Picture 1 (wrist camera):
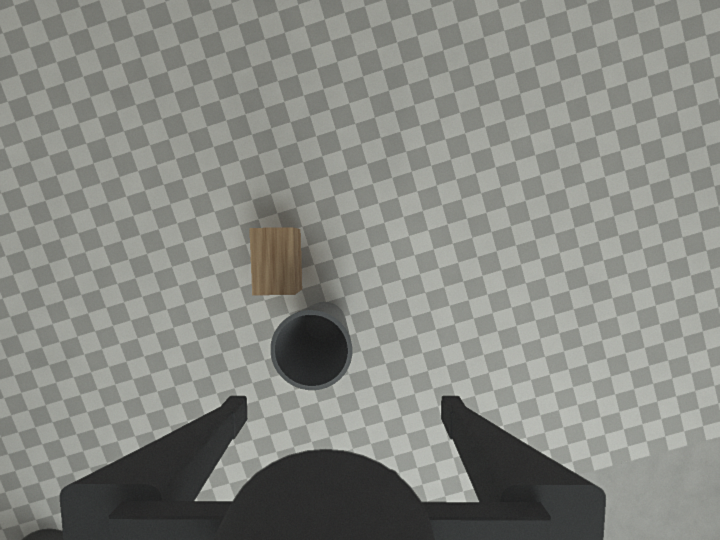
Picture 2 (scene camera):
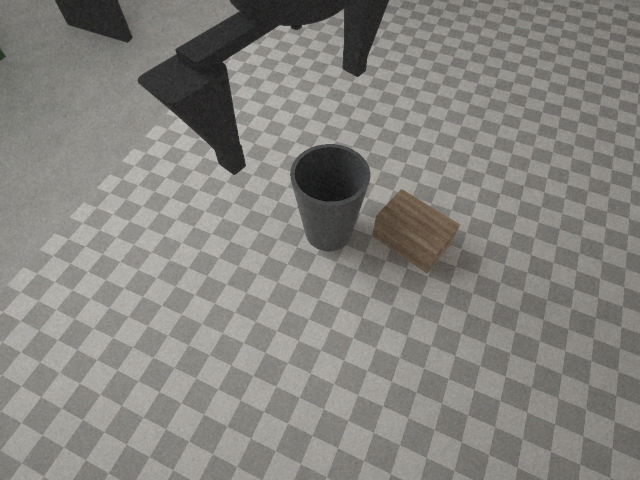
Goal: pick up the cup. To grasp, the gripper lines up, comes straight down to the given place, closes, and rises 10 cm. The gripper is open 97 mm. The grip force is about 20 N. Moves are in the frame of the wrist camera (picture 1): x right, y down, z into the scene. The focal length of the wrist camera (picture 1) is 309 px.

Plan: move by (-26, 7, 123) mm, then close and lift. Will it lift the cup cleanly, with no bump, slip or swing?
Yes.

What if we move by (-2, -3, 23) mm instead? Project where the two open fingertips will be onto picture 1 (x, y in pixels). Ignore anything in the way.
(258, 384) and (426, 384)

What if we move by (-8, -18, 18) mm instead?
(245, 361) and (418, 360)

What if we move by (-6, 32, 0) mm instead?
(235, 472) and (428, 472)

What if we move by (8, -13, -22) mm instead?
(247, 400) and (473, 400)

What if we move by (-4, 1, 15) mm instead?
(250, 398) and (426, 398)

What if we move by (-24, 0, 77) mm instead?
(252, 362) and (382, 362)

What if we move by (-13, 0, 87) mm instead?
(271, 358) and (394, 358)

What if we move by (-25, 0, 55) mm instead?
(240, 371) and (382, 371)
